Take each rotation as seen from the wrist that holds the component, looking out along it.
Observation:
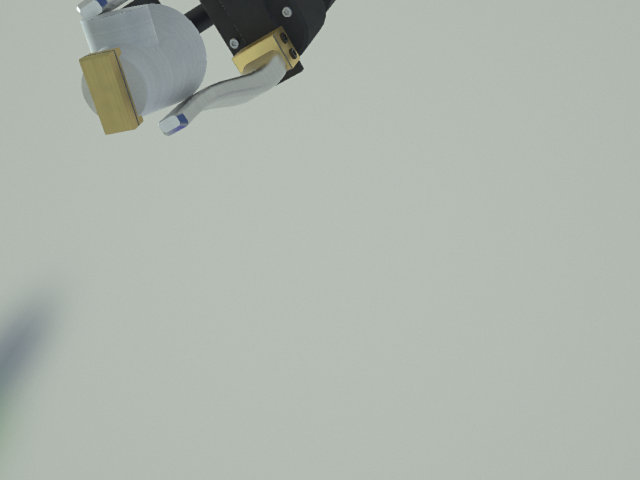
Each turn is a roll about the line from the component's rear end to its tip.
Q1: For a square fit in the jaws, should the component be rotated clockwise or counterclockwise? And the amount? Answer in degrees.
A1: 19 degrees clockwise
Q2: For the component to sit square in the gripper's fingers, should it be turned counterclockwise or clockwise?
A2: clockwise
